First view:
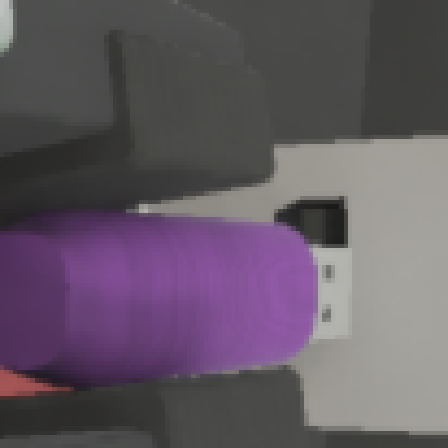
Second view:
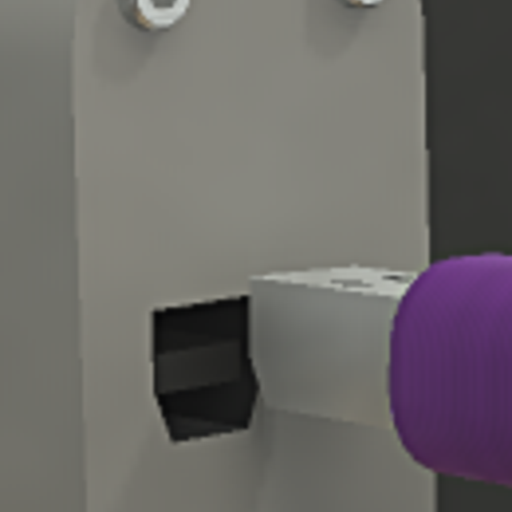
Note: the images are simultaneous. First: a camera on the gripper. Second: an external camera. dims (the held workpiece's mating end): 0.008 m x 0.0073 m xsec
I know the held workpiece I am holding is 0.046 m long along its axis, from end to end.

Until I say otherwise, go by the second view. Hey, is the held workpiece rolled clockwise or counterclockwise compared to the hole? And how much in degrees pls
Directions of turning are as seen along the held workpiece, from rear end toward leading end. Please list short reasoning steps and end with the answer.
Across its leading end, its midline runs from (299, 401) to (299, 271)
Matched to the hole, that would run from (301, 401) to (297, 271)
So it's rolled about 2° clockwise
Final answer: 2 degrees clockwise

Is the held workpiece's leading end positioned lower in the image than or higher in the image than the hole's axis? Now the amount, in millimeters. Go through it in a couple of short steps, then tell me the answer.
Leading end at (299, 336), hole at (208, 369)
Gap along the axis ≈ 2.4 mm
Pushed straight in, it lands at (268, 331)
Its miss has a component of 46.7 px toward the top of the picture
Scale that way ≈ 17.93 px/mm
Offset = 46.7 / 17.93 = 2.6 mm
Final answer: 2.6 mm higher

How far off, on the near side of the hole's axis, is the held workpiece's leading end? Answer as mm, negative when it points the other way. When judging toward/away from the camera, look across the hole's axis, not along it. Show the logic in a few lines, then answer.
The second view: leading end at (299, 336), hole at (208, 369)
The first view: leading end at (315, 290), hole at (310, 241)
Let g be the gap along the axis, d the offset away from the second view's camera, and s the offset downward in the second view
s ≈ -2.6 mm
In the second view it looks 4.6 mm out along the axis: 0.7 g + 0.72 d + 0.01 s = 4.6
In the first view it looks 4.5 mm across the axis (down is positive): 0.98 d - 0.17 s = 4.5
Solving: g = 2.3 mm, d = 4.1 mm
Final answer: -4.1

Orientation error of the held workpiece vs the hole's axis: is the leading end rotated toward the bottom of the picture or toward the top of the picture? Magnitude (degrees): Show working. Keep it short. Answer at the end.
Leading end at (299, 336)
10 mm back along its center line: (434, 357)
If it were straight, that would be at (434, 357)
The difference has a component of 0.0 px toward the top of the picture
At about 18.75 px/mm, that's 0.0 / 18.75 = 0.0 mm
Its rear end leans asin(0.0 / 10) = 0° that way
Final answer: 0 degrees

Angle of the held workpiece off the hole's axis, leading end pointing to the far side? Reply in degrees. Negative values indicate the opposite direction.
0
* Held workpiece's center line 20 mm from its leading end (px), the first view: (213, 293)
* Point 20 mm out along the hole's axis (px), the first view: (209, 236)
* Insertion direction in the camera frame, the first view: [0.58, -0.08, 0.81]
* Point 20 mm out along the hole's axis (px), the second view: (482, 415)
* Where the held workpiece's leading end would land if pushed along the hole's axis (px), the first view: (326, 290)

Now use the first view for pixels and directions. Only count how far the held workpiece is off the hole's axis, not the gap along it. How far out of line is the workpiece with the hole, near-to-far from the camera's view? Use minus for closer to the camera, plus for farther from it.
-1.7 mm
